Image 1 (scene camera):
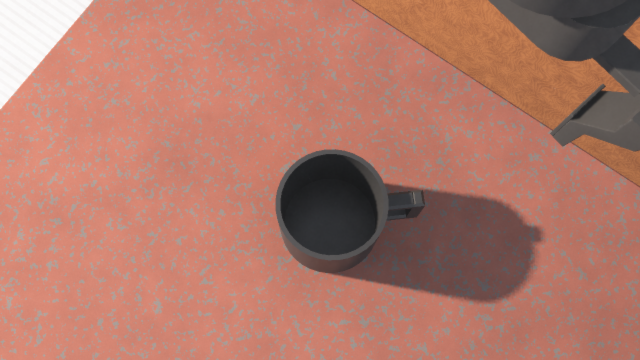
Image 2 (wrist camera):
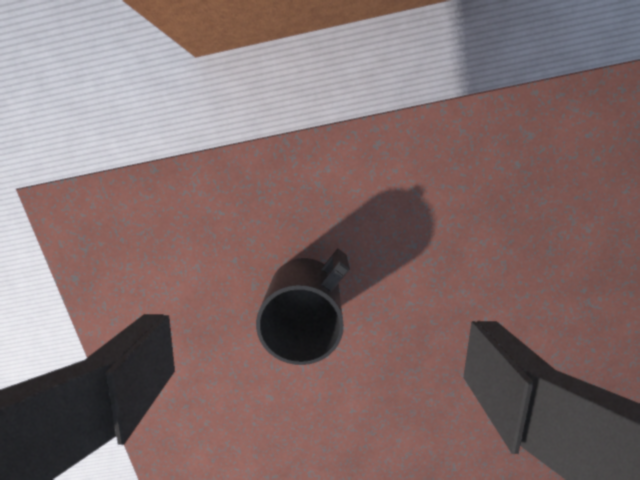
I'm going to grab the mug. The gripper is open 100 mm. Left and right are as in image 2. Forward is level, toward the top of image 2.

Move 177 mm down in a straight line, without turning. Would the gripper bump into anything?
No.
